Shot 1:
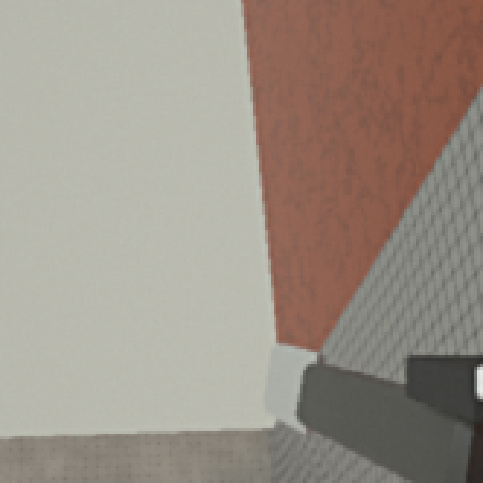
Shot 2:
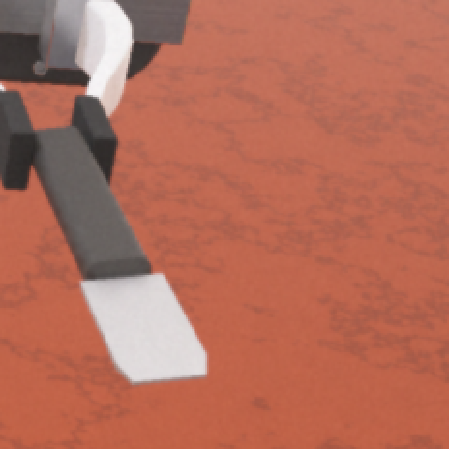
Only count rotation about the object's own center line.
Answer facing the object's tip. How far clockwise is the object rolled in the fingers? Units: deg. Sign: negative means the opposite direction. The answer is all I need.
-10

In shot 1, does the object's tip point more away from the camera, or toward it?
away

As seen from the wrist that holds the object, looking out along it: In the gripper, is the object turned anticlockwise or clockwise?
clockwise

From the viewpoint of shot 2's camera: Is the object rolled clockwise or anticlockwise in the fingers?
anticlockwise

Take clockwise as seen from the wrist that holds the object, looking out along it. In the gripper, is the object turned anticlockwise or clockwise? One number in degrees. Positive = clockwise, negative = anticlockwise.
10
